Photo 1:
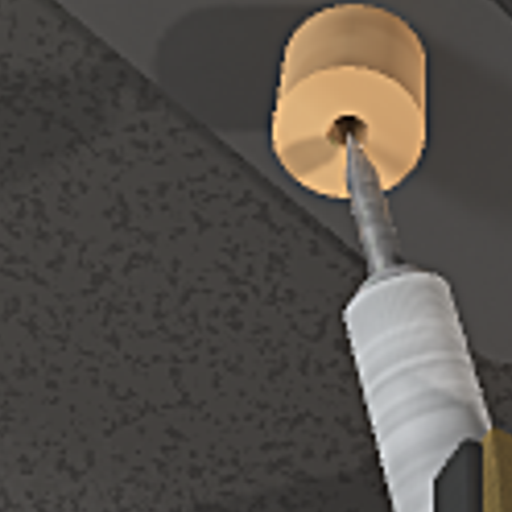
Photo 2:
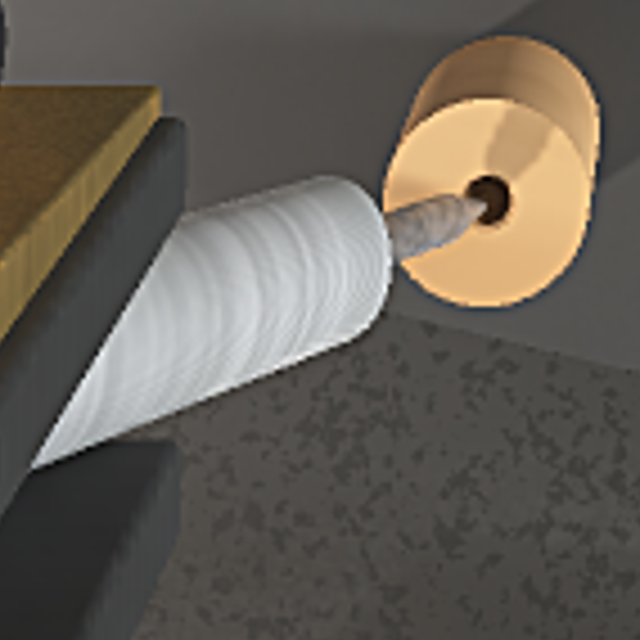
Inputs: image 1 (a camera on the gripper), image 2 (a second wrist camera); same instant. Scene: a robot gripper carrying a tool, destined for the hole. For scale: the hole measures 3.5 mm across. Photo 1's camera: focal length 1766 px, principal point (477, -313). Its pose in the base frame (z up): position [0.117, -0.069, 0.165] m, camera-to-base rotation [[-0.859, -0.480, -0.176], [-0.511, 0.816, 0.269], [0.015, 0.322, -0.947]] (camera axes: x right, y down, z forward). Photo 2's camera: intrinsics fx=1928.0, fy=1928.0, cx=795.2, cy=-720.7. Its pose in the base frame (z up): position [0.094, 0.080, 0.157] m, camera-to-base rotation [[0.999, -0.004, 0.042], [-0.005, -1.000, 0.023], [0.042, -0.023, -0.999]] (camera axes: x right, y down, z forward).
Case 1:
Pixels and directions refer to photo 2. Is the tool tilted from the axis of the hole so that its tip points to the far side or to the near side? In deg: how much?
Far side, 6°
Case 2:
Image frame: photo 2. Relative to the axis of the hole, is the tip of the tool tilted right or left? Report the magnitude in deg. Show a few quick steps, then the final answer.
Tip at (484, 205)
30 mm back along its center line: (192, 305)
If it were straight, that would be at (419, 453)
The difference has a component of 261.9 px left
At about 17.9 px/mm, that's 261.9 / 17.9 = 14.6 mm
Its rear end leans asin(14.6 / 30) = 29° that way, so its tip points right
Answer: Right, 29°
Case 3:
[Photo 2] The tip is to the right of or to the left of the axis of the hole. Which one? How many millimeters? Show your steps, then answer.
Tip at (484, 205), hole at (486, 202)
Gap along the axis ≈ 0.3 mm
Pushed straight in, it lands at (485, 203)
Its miss has a component of 0.9 px left
Scale that way ≈ 14.13 px/mm
Offset = 0.9 / 14.13 = 0.1 mm
Answer: Left, 0.1 mm
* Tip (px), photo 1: (349, 134)
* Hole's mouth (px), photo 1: (348, 133)
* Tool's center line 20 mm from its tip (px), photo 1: (403, 326)
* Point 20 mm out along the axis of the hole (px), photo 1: (335, 264)
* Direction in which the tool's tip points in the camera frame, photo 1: [-0.29, -0.67, 0.69]
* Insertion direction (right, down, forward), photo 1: [-0.01, -0.32, 0.95]
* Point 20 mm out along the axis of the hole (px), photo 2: (446, 353)
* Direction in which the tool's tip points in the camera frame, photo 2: [0.41, 0.23, 0.88]
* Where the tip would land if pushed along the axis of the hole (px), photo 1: (349, 133)
